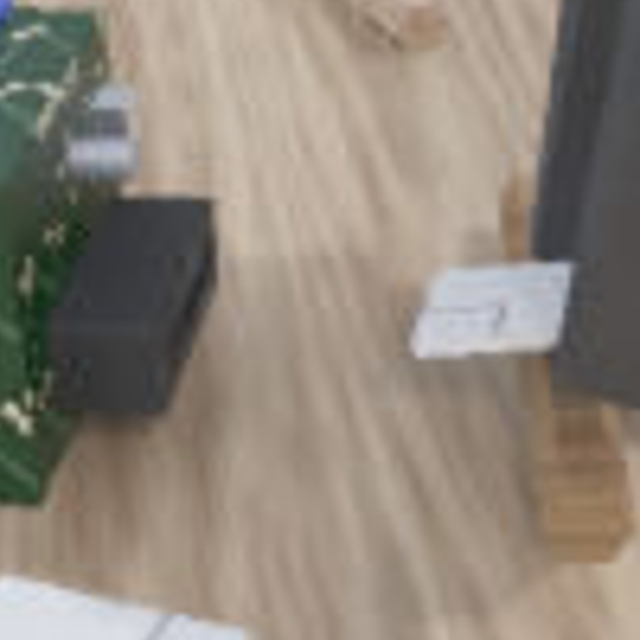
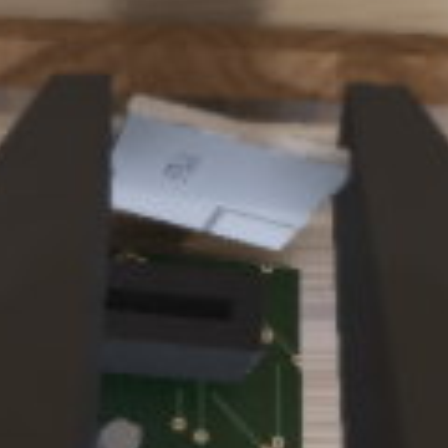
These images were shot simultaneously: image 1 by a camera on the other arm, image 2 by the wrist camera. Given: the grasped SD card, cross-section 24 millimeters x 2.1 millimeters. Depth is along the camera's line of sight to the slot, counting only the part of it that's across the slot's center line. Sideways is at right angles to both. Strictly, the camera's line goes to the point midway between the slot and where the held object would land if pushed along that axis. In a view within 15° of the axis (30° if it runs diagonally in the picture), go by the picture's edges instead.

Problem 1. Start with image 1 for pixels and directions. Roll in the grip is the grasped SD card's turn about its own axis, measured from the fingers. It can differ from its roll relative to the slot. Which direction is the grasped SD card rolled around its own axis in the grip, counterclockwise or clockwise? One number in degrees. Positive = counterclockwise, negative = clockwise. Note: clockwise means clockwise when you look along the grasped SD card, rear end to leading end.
-10
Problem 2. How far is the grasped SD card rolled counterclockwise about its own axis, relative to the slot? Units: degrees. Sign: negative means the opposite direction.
-9
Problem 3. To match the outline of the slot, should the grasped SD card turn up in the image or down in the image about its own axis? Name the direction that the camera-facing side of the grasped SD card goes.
Down
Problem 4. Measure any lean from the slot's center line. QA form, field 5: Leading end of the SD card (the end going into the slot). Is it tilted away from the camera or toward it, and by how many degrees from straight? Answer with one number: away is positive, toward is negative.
4°
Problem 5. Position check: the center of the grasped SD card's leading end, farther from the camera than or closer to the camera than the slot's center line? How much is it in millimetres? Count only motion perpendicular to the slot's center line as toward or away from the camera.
0.0 mm
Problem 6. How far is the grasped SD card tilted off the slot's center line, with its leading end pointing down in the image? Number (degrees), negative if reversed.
7
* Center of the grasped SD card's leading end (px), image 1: (425, 313)
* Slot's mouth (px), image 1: (190, 303)
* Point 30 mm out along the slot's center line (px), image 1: (429, 314)
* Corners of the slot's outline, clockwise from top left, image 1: (209, 242), (211, 266), (171, 368), (169, 343)
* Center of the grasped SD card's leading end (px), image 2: (187, 218)
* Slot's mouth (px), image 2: (147, 302)
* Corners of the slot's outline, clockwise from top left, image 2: (59, 282), (233, 299), (233, 322), (57, 305)
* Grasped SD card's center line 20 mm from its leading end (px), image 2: (221, 168)
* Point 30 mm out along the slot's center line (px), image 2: (188, 216)
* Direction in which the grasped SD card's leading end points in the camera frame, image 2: [-0.16, 0.28, 0.95]
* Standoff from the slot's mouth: 29.5 mm
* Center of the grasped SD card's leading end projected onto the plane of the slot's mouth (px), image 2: (146, 302)
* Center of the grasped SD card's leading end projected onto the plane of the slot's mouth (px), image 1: (190, 302)
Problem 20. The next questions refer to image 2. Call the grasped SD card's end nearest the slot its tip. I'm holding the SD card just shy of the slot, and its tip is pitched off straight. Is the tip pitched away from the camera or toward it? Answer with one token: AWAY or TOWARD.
AWAY
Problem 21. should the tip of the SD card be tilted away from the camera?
no
